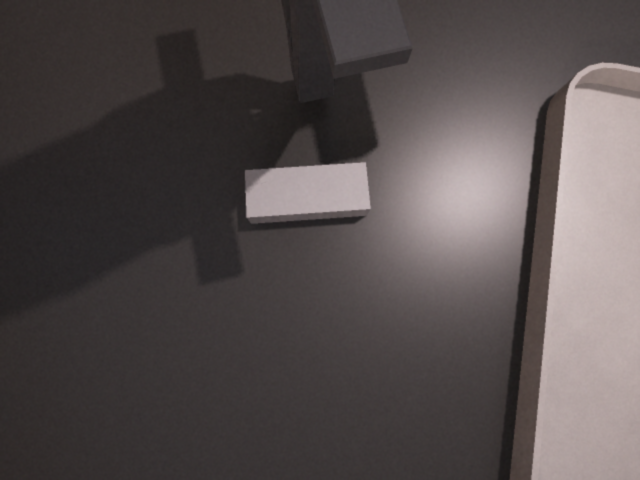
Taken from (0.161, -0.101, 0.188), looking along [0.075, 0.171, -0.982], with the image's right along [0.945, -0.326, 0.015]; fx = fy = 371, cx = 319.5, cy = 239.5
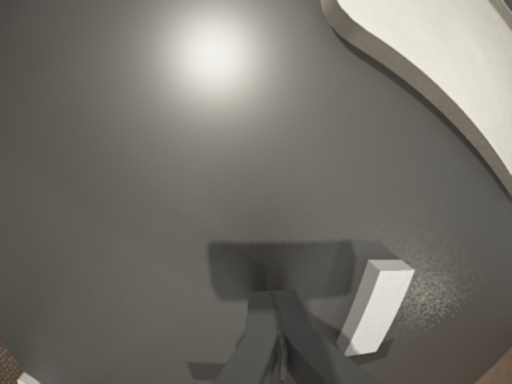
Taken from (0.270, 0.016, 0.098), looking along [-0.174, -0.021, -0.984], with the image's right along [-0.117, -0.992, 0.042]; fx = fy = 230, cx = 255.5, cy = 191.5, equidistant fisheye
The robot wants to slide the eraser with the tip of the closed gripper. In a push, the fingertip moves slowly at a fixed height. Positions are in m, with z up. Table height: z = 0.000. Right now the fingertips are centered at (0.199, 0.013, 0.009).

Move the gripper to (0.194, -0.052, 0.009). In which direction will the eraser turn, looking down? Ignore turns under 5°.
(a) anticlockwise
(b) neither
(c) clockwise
c

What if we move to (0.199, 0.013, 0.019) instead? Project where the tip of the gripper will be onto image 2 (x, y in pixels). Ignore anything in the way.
(274, 319)

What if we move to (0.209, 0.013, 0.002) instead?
(269, 281)
